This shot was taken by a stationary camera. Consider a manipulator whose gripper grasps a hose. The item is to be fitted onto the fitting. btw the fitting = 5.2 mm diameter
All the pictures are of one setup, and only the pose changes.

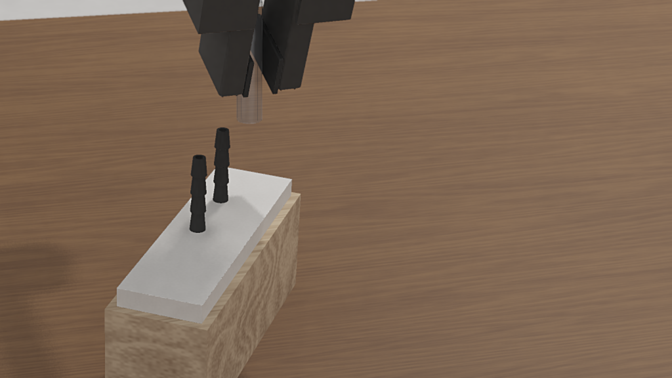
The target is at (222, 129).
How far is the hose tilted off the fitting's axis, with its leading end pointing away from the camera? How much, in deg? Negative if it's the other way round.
-6

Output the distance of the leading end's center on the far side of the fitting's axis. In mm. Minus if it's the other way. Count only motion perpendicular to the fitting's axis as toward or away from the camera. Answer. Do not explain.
+7
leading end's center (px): (249, 120)
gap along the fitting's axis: 1 mm

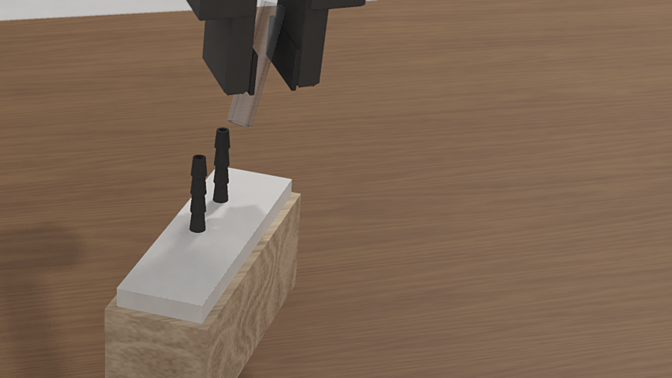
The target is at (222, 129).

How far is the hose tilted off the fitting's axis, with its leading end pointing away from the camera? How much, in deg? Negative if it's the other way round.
-17

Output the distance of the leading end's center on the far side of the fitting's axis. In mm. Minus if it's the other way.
-4
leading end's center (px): (239, 123)
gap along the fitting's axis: 4 mm

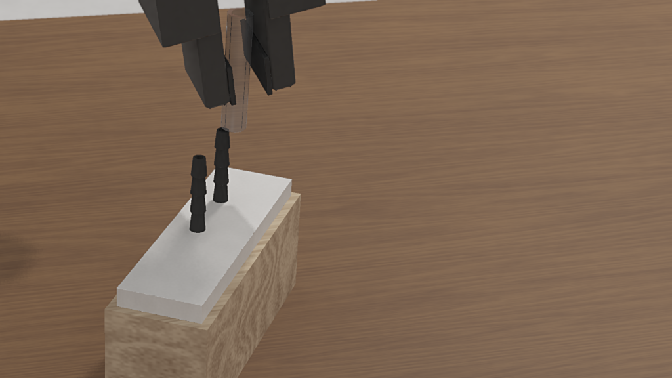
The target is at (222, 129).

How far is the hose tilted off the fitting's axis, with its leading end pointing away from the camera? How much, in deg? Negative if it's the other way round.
+1

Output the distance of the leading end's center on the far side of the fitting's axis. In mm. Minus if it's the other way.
+2
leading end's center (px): (233, 127)
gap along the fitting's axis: 0 mm

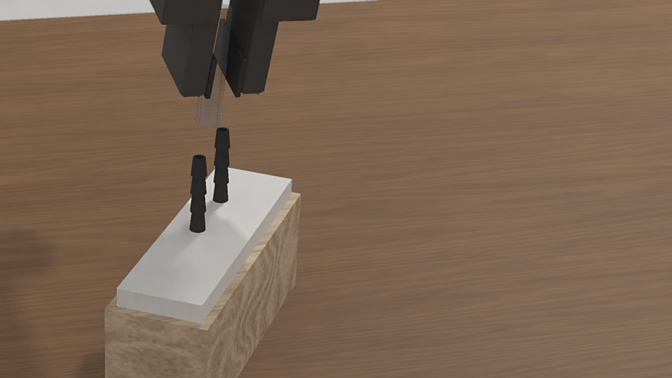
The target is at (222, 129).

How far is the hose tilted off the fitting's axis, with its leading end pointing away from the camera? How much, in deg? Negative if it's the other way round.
-1

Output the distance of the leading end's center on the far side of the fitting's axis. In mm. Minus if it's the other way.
+2
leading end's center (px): (208, 123)
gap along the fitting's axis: 1 mm

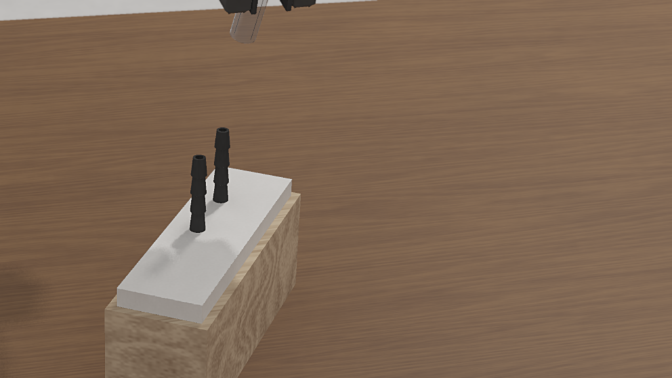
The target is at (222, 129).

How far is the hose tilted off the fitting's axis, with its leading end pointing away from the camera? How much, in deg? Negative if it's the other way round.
+12

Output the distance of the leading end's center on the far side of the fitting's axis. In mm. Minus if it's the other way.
-5
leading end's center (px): (242, 36)
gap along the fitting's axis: 35 mm

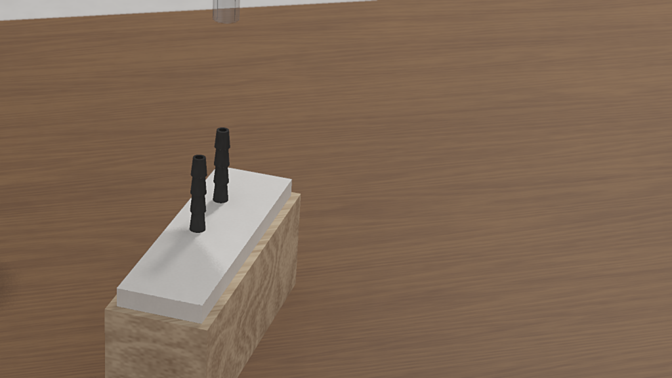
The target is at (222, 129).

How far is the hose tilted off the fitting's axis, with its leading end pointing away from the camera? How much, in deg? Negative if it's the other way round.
-3

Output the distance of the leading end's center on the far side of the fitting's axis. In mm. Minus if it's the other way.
0
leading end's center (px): (226, 19)
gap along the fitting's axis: 38 mm

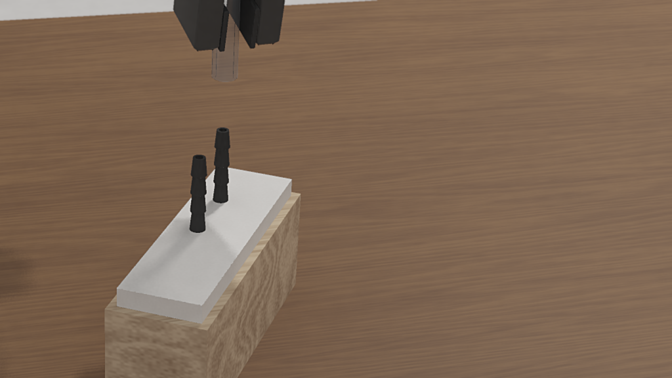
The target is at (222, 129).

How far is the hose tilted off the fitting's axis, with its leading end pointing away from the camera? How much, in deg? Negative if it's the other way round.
0

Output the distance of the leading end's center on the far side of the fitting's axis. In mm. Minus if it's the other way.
0
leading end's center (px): (224, 77)
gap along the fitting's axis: 19 mm

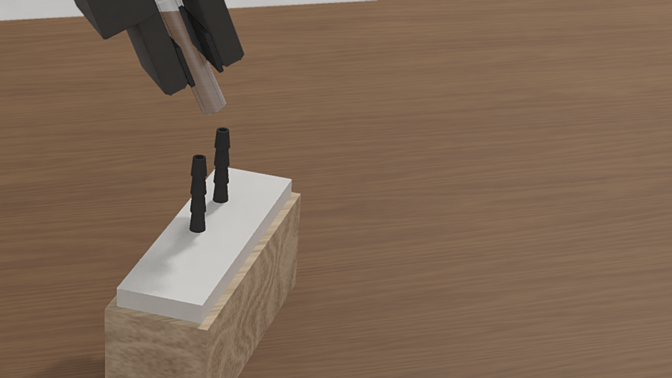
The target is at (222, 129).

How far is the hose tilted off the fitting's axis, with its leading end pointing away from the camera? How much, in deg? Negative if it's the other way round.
-2

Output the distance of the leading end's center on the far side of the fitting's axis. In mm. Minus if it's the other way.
-2
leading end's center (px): (214, 108)
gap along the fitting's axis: 8 mm
